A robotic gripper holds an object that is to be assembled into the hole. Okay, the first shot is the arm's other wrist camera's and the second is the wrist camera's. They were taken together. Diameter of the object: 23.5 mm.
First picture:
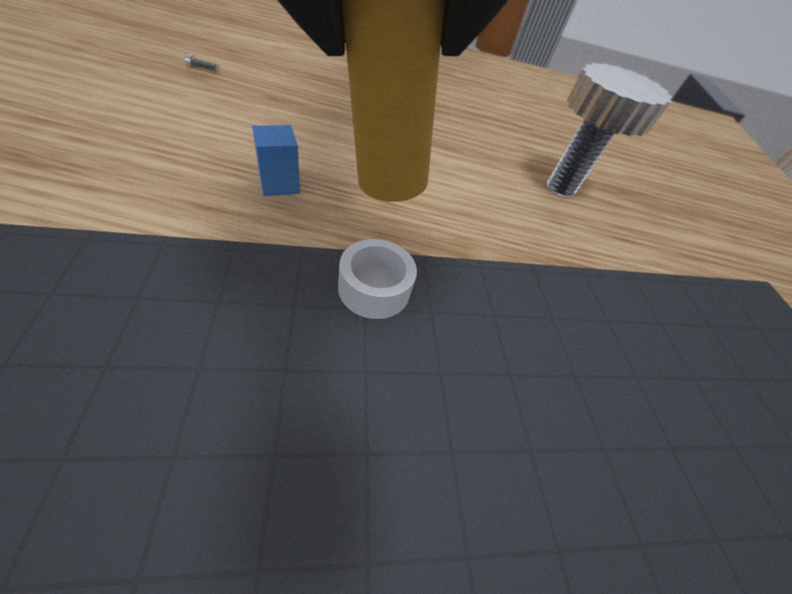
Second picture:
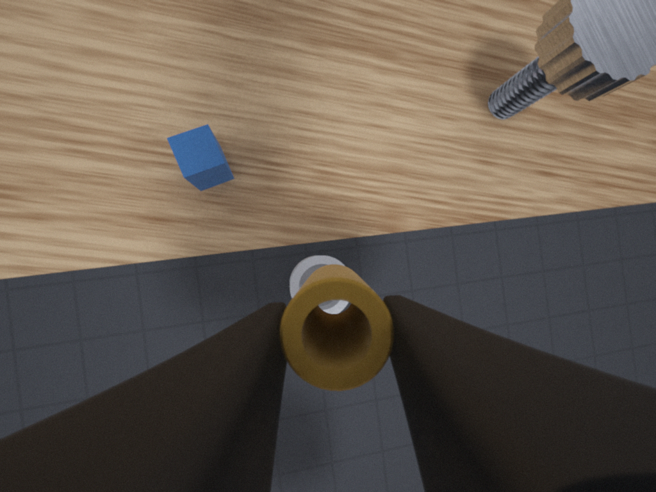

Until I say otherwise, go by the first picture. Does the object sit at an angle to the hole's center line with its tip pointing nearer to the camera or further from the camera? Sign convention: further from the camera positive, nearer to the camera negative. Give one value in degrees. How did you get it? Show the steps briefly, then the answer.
If it were straight, the object would be seen about 57° from end-on
It's seen about 55° from end-on
Its back end leans 57 - 55 = 2° nearer to the camera, so its tip points further from the camera
Final answer: 2
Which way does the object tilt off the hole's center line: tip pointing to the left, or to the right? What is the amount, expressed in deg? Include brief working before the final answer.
Tip at (393, 179)
30 mm back along its center line: (393, 81)
If it were straight, that would be at (411, 82)
The difference has a component of 18.1 px to the left
At about 3.75 px/mm, that's 18.1 / 3.75 = 4.8 mm
Its back end leans asin(4.8 / 30) = 9° that way, so its tip points to the right
Final answer: 9 degrees right
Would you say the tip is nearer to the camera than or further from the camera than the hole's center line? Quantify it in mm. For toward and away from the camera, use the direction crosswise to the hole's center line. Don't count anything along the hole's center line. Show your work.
Tip at (393, 179), hole at (378, 266)
Gap along the axis ≈ 41.4 mm
Pushed straight in, it lands at (377, 263)
Its miss has a component of 2.1 px further from the camera
Scale that way ≈ 1.72 px/mm
Offset = 2.1 / 1.72 = 1.2 mm
Final answer: 1.2 mm further
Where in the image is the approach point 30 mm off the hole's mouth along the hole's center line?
(389, 209)
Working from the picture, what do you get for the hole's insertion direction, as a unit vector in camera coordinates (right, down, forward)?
[-0.16, 0.60, 0.78]
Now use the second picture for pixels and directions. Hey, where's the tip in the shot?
(334, 295)
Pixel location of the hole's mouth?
(321, 287)
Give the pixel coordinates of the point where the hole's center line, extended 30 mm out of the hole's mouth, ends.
(331, 294)
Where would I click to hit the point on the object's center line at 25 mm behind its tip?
(334, 308)
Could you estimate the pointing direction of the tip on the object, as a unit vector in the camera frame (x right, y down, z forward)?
[0.02, 0.00, 1.00]
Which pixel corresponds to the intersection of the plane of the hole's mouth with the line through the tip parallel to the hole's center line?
(320, 284)
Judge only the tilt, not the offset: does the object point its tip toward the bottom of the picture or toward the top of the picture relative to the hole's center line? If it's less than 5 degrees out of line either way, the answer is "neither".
neither
